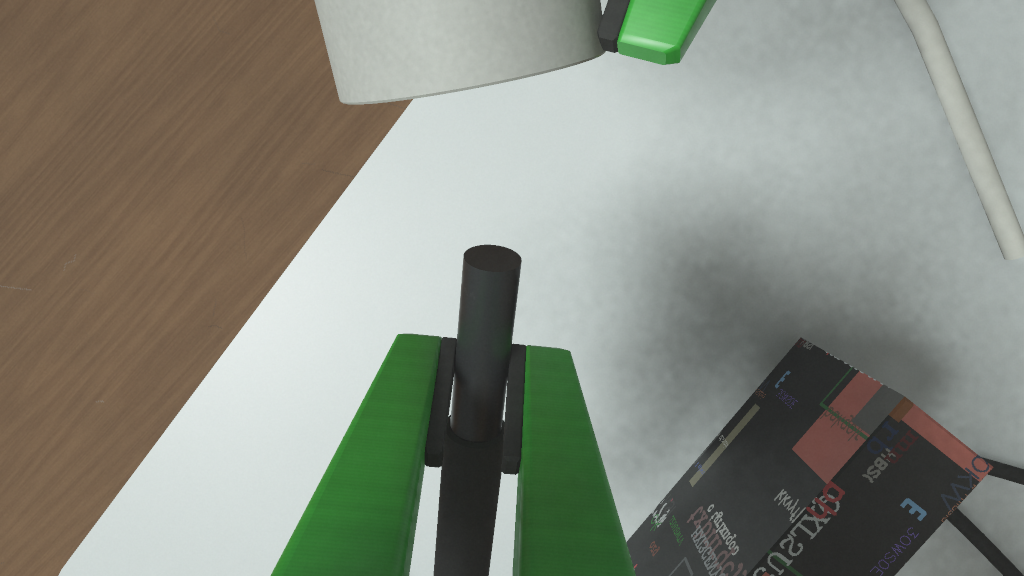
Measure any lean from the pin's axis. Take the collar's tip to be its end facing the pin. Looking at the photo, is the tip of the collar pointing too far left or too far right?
It's pointing too far right.

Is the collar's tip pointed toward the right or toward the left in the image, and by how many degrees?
Toward the right, 15.8°

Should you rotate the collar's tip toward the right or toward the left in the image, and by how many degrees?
Toward the left, 15.8°

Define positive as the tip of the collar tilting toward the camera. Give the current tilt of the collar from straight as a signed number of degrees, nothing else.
9.2

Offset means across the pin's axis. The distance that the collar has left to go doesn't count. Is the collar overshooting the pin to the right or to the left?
left

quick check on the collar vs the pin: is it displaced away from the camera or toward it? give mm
toward the camera, 2.5 mm
